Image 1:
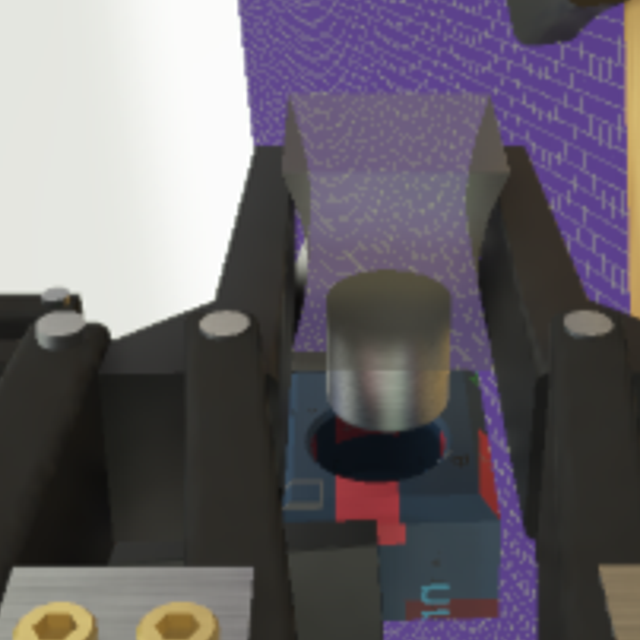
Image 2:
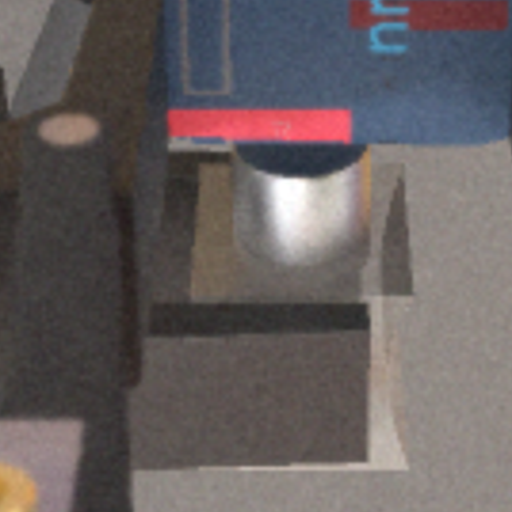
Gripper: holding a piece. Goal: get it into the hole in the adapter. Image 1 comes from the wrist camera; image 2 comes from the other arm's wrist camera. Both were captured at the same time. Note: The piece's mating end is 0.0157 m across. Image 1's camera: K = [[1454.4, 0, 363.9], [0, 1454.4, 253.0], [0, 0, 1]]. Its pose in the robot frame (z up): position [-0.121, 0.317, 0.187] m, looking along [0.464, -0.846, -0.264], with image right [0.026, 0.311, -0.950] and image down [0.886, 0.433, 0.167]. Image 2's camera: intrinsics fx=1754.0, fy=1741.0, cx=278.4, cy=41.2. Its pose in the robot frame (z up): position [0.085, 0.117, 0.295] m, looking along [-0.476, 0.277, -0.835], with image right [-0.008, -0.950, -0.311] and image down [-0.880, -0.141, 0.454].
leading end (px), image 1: [387, 399]
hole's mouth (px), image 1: [378, 438]
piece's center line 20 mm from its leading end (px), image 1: [390, 262]
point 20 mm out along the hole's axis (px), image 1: [375, 308]
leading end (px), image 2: [300, 140]
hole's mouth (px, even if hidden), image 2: [317, 89]
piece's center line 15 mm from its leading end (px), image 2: [301, 248]
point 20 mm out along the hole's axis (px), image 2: [315, 241]
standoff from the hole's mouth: 7 mm
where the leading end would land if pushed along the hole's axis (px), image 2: [301, 83]
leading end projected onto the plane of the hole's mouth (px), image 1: [388, 445]
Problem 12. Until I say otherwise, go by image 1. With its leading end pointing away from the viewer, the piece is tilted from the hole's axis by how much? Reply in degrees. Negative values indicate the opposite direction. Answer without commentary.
-1
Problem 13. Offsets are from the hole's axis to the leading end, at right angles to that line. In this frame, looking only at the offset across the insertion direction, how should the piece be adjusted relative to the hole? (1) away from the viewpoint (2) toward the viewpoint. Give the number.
1
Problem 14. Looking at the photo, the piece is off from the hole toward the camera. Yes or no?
Yes
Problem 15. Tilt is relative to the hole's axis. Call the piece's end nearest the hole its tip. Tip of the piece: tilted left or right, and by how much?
Left by 2°
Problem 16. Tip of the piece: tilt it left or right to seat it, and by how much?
Right by 2°
